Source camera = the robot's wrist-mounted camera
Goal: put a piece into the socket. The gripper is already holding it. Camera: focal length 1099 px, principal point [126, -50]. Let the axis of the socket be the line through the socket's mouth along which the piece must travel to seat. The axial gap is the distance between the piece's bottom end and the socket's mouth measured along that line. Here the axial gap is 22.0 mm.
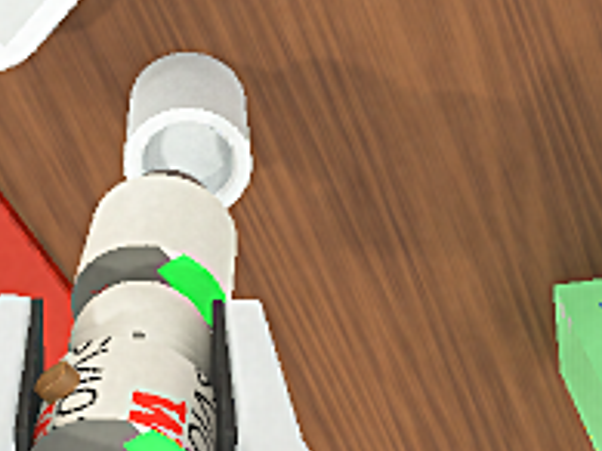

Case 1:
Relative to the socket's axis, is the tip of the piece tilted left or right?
right
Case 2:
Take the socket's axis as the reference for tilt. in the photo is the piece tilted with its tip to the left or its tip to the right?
right
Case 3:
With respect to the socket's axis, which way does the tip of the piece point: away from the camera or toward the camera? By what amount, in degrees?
toward, 1 degree
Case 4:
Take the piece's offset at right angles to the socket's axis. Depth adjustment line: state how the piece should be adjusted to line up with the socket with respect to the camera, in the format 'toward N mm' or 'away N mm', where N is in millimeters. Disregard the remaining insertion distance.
away 6 mm
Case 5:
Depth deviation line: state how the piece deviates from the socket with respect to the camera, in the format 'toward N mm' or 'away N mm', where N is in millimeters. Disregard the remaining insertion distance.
toward 6 mm
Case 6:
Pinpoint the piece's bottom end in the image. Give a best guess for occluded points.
[169, 206]
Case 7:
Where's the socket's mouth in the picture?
[187, 164]
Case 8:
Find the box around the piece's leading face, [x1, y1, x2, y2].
[126, 169, 213, 243]
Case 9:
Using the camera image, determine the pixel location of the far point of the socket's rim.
[187, 203]
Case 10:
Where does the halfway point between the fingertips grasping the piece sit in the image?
[126, 347]
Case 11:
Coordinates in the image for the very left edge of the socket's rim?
[141, 163]
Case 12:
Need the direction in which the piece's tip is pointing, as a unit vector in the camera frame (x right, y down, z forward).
[0.15, -0.37, 0.92]
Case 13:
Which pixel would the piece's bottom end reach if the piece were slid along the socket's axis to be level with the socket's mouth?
[171, 129]
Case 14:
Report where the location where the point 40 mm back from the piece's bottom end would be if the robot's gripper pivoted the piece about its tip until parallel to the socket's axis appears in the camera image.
[164, 413]
